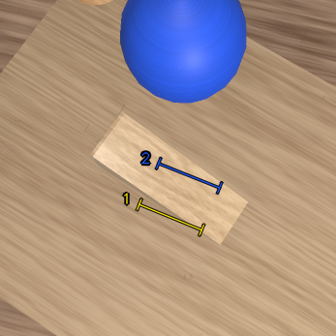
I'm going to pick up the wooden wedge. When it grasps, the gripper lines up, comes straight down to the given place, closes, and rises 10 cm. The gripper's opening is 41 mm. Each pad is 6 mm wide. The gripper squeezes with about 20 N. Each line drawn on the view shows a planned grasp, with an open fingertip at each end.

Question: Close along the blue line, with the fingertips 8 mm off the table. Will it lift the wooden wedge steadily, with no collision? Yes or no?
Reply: No
